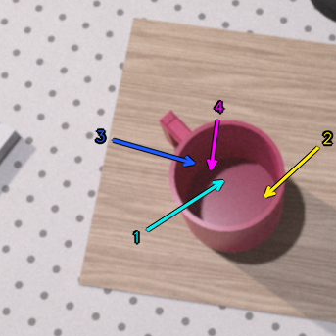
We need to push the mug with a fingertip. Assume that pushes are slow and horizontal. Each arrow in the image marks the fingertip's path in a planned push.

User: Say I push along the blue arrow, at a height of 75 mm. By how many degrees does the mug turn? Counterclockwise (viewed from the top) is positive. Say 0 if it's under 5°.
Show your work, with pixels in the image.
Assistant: The push goes from (113, 140) to (193, 162).
In the image, it goes mostly right.
The center of mass is at (225, 186). Projected to the push's height, it's at (221, 170).
The push's line passes through the center of mass.
Pushing right, through the center of mass, slides it with almost no turn.
Answer: 0
